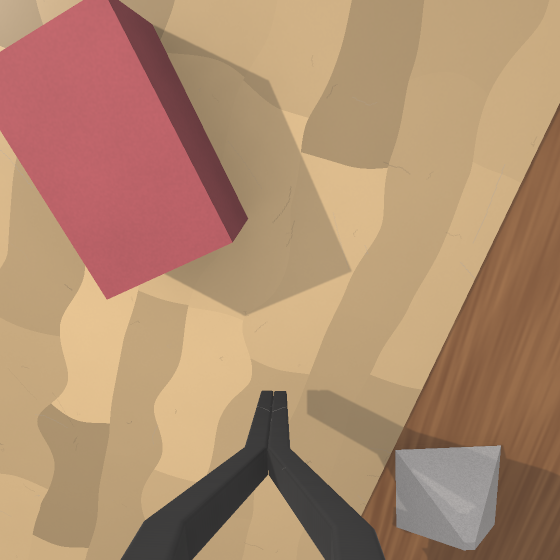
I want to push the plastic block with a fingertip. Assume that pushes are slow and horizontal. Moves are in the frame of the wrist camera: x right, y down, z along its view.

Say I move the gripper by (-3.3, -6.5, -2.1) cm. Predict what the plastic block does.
It slides along with almost no turn.

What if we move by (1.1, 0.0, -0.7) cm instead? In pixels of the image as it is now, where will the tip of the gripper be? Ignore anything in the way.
(309, 410)
